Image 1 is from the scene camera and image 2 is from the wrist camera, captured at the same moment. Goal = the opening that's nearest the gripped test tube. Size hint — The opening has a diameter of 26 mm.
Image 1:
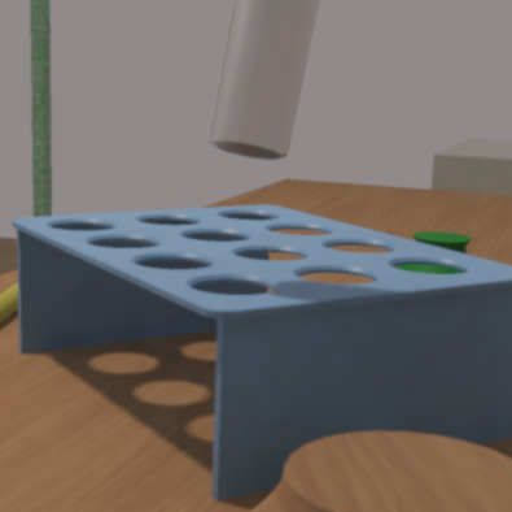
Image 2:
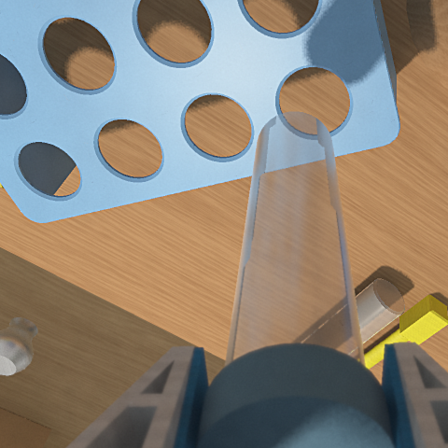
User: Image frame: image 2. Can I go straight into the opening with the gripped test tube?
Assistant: No. Swing the gripped test tube's tail end 5 degrees left and 9 degrees farther from the camera, pivoting on its tip. Shift the gripped test tube 3 mm right and 3 mm farther from the camera. Then slide it straight in.
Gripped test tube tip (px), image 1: [247, 150]
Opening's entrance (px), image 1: [233, 284]
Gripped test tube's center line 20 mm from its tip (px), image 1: [260, 81]
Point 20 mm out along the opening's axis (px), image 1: [235, 218]
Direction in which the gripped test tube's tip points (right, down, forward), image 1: [-0.19, 0.93, 0.32]
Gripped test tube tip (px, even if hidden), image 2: [294, 148]
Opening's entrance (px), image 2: [313, 104]
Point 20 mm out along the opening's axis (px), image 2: [308, 129]
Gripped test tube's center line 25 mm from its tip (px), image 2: [294, 181]
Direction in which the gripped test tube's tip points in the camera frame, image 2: [-0.02, -0.57, 0.82]
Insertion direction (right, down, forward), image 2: [0.10, -0.67, 0.74]
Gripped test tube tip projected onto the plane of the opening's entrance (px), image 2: [308, 94]
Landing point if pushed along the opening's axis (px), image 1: [242, 282]
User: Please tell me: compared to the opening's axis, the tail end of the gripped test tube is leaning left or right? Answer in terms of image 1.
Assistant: Right
